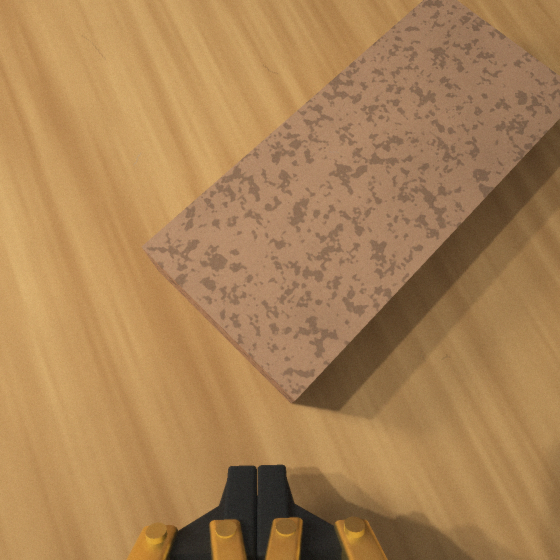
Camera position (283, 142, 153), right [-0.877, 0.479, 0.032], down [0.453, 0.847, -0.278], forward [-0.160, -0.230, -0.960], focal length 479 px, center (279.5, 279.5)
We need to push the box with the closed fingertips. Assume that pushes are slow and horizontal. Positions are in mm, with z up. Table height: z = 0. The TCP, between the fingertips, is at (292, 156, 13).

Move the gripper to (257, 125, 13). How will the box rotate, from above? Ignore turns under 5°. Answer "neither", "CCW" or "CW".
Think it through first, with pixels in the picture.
The push goes from (257, 484) to (315, 324).
In the picture, it goes mostly up.
The center of mass is at (368, 182).
The push's line passes through the center of mass.
Pushing up, through the center of mass, slides it with almost no turn.
Answer: neither

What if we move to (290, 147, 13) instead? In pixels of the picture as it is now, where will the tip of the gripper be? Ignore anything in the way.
(249, 450)

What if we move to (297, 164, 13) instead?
(254, 522)
